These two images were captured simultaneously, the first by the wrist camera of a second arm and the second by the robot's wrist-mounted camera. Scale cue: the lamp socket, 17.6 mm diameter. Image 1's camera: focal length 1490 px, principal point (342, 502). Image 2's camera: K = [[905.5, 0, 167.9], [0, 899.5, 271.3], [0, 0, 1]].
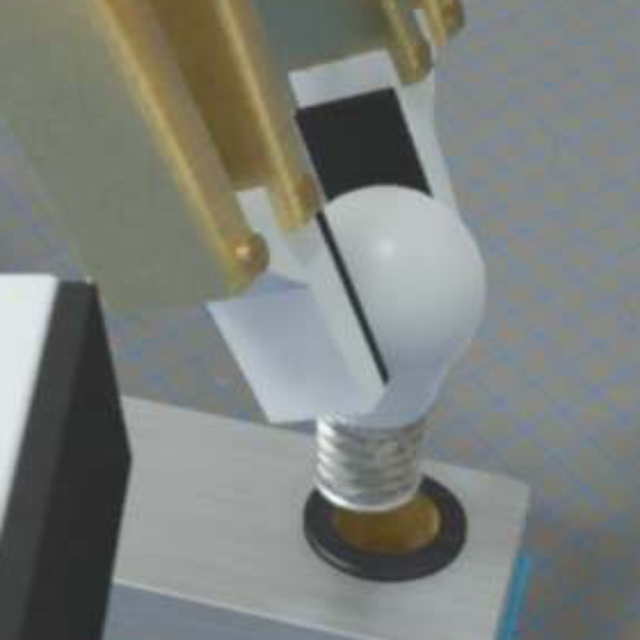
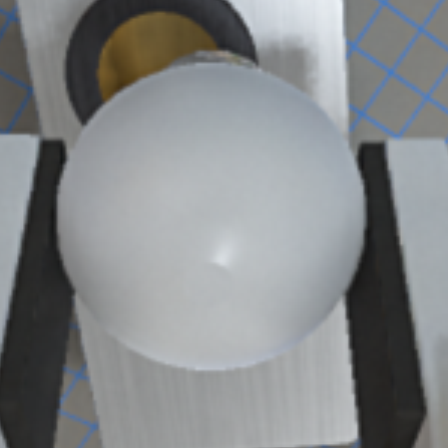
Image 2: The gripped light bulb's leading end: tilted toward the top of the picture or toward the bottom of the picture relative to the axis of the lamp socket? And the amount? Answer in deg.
0 deg
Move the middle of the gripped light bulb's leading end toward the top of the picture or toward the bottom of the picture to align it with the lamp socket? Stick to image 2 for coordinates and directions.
Up
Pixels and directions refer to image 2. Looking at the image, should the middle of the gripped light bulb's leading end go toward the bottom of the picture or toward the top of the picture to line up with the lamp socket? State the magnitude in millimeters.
Up, 2 mm
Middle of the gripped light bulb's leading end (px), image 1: (366, 479)
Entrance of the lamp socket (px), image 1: (385, 516)
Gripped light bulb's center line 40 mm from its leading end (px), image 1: (387, 258)
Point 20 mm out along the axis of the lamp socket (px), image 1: (395, 421)
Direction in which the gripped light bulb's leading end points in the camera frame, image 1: [-0.06, 0.74, 0.67]
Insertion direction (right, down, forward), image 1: [-0.06, 0.74, 0.67]
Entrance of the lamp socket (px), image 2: (160, 76)
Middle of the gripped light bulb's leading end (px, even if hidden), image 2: (211, 114)
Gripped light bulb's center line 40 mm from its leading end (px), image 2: (209, 239)
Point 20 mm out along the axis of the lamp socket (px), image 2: (151, 116)
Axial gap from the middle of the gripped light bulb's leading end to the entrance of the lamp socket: 13 mm
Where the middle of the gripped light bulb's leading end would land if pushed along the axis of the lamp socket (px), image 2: (211, 88)
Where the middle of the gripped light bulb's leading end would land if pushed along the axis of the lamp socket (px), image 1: (360, 541)
